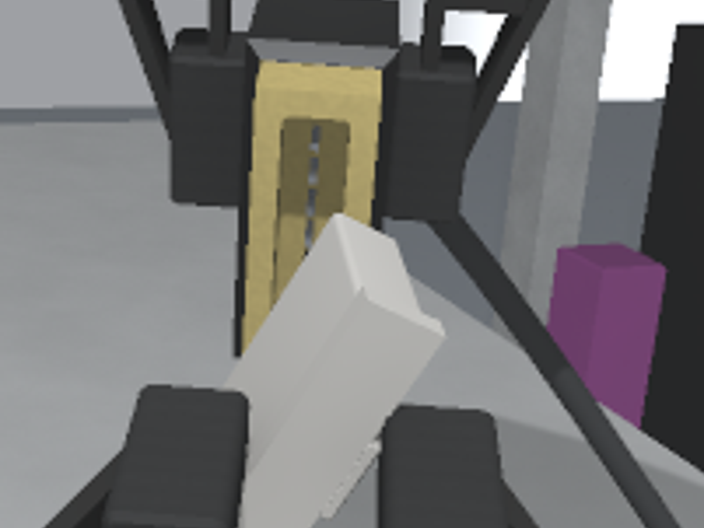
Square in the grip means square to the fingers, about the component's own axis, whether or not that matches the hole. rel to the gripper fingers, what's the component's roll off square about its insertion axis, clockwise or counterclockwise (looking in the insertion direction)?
clockwise
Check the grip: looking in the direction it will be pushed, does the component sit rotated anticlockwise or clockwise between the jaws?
It sits rotated clockwise between the jaws.
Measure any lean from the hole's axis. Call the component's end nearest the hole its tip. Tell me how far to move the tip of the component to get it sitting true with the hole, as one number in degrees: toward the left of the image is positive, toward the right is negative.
-9.1°
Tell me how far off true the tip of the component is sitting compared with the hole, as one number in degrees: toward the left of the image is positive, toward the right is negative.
9.1°
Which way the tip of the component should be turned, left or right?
It should be turned to the right.
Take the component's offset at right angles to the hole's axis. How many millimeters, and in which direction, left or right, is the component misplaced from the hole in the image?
0.9 mm, left
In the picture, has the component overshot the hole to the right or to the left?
It has overshot to the left.
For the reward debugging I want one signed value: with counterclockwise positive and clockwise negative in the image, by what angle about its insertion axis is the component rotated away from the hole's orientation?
-26.9°
